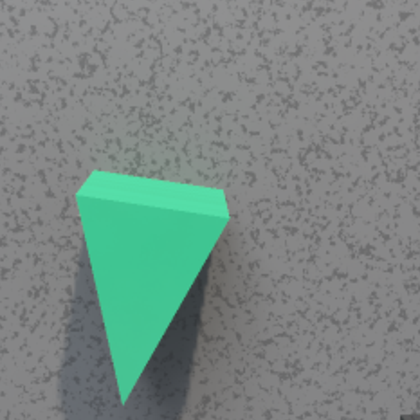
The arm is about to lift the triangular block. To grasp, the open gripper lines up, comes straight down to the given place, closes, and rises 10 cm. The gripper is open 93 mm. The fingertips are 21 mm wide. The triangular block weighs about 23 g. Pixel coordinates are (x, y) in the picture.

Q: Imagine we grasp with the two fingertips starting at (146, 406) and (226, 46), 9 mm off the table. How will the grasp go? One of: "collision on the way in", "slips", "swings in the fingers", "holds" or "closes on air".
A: holds
